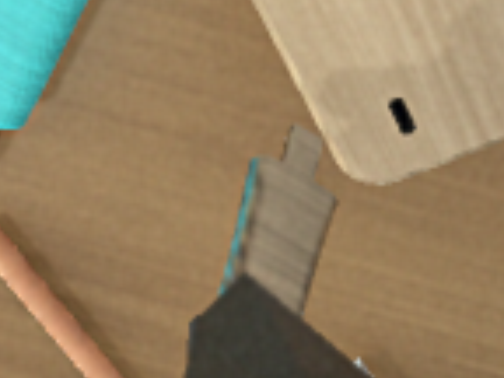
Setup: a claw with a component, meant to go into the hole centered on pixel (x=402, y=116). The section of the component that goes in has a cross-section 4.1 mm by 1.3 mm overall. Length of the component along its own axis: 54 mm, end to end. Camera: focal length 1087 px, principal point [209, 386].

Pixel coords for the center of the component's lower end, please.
[306, 135]
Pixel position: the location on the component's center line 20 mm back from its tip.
[268, 276]
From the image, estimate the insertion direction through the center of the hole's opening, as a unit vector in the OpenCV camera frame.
[0.17, -0.65, 0.74]
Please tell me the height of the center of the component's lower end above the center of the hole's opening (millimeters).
4.3 mm
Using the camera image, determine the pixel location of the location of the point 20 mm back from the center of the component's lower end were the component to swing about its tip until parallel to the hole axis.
[283, 240]
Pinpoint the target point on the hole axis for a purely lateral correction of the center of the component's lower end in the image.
[400, 135]
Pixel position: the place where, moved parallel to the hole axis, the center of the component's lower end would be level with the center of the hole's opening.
[310, 116]
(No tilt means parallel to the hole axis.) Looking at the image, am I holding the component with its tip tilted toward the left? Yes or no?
No
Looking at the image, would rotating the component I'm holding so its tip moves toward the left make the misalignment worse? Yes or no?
No
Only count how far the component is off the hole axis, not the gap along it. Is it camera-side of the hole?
No.
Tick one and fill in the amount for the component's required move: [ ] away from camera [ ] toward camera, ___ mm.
Toward camera, 1.3 mm
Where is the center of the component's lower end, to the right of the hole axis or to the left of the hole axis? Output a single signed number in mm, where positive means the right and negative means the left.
-9.6
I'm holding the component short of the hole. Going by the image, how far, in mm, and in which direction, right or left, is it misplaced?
9.6 mm, left
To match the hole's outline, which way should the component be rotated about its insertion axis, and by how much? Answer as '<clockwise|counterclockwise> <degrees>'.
clockwise 29.2
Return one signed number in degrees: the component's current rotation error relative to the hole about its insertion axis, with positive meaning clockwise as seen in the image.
-29.2
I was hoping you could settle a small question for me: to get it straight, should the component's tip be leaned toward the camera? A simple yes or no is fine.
No
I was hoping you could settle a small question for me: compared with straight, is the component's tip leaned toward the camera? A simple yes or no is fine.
Yes
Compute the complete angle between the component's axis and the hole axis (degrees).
13.5°
